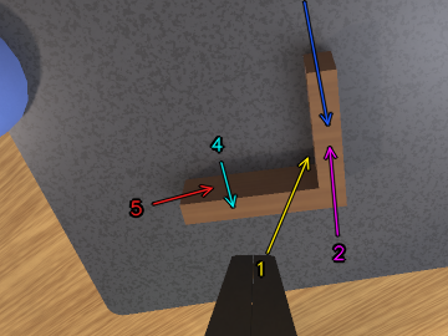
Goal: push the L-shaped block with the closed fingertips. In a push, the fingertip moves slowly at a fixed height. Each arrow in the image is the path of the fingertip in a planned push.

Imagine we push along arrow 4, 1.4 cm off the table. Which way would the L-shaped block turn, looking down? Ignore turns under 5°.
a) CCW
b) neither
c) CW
a
